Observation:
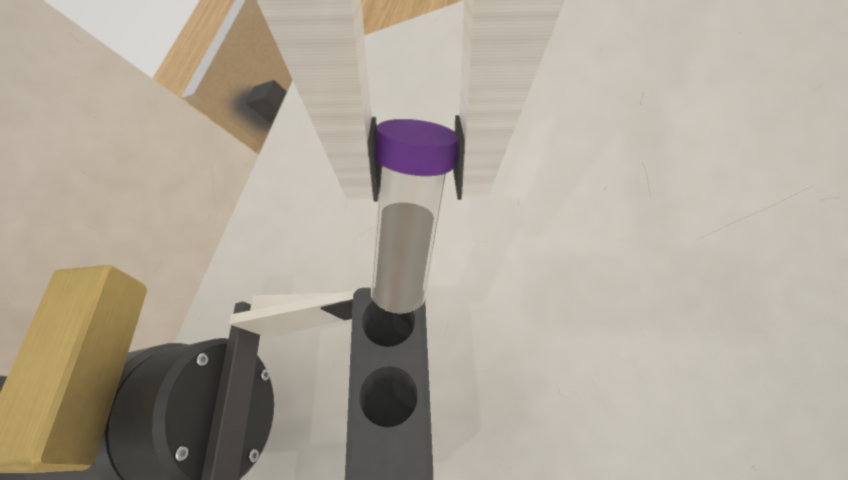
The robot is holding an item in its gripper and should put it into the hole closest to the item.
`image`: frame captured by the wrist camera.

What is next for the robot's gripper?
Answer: Swing the item's rear end 8 degrees left and 28 degrees closer to the camera, pivoting on its tip. Shift the item 3 mm left. Then guide it straight in.
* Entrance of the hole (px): (388, 320)
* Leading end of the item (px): (397, 296)
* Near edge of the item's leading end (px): (401, 313)
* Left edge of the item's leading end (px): (373, 295)
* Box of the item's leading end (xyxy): [373, 281, 422, 313]
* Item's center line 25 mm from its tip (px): (406, 223)
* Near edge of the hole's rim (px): (390, 346)
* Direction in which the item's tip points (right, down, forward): [-0.13, 0.85, 0.52]
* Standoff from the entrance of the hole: 21 mm
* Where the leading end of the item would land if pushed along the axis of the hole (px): (398, 319)
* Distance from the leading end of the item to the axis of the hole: 3 mm
